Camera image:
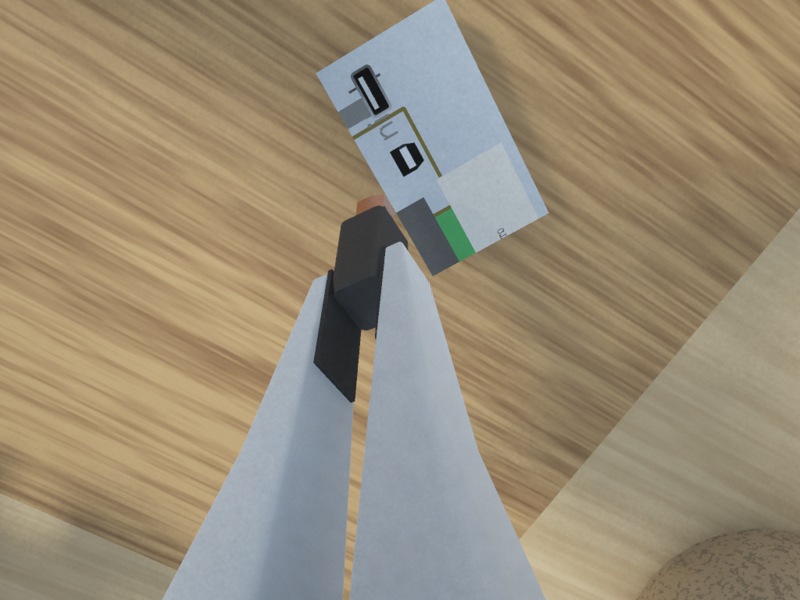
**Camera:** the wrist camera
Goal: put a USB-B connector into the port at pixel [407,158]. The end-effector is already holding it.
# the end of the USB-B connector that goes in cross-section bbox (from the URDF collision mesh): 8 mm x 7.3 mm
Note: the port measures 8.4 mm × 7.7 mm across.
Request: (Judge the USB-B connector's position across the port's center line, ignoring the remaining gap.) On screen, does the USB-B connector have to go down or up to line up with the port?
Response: Up
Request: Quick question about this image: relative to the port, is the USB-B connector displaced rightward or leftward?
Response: It's displaced leftward.
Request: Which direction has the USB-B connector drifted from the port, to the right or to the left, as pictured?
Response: It has drifted to the left.
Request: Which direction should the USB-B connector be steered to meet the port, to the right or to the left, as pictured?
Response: It should be steered to the right.
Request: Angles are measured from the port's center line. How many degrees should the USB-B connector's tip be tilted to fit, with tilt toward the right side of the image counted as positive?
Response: -3°
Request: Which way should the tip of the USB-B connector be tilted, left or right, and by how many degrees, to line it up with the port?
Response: Left, 3 degrees
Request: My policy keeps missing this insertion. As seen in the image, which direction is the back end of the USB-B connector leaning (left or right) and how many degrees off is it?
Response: Left, 3 degrees
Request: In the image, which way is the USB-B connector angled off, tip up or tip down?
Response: Tip up
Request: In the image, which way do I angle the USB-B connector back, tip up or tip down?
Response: Tip down
